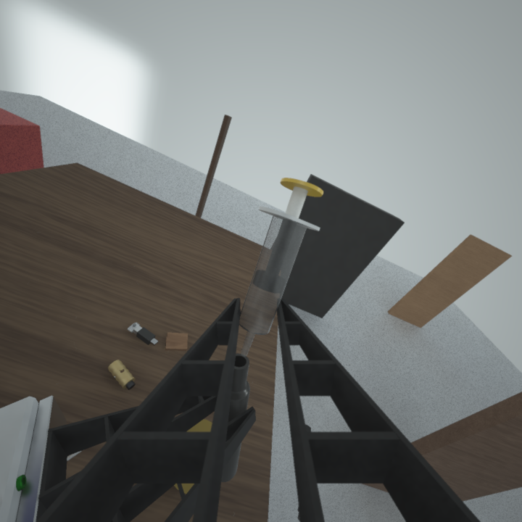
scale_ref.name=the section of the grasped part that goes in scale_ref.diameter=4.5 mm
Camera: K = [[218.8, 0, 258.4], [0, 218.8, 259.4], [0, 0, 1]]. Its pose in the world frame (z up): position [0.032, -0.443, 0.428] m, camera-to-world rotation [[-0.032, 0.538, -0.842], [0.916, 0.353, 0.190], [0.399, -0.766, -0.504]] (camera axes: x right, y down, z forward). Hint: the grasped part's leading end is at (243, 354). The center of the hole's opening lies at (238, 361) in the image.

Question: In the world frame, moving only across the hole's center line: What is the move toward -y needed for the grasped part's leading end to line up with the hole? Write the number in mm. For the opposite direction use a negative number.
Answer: 2
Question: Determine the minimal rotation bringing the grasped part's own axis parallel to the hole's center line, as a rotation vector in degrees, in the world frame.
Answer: [10, 6, 5]
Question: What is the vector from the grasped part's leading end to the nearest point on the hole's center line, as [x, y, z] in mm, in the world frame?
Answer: [-1.7, -1.8, -1.0]
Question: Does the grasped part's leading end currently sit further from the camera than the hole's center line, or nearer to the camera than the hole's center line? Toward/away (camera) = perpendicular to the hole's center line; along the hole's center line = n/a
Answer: Nearer
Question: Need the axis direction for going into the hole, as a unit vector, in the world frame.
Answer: [0.28, 0.26, -0.92]
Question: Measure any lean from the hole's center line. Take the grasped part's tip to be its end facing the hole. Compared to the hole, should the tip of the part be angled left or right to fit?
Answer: Right.
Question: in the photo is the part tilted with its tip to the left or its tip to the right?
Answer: left
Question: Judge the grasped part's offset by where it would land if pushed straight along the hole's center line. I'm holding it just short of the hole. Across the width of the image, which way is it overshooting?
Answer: To the right.
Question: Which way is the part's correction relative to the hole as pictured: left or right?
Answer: Left
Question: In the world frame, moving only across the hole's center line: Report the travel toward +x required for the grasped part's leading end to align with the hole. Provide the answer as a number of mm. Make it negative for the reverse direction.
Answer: -2
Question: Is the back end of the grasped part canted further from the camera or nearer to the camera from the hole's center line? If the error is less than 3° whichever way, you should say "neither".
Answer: Further
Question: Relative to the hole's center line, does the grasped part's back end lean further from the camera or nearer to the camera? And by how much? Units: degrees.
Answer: 7° further
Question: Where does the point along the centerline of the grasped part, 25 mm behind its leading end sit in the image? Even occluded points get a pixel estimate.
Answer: (258, 311)
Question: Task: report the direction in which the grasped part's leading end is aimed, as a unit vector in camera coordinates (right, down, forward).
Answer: [-0.31, 0.94, 0.16]
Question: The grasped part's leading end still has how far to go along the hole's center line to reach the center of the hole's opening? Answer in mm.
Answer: 6 mm
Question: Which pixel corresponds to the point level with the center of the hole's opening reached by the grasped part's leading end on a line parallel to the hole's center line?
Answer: (242, 363)
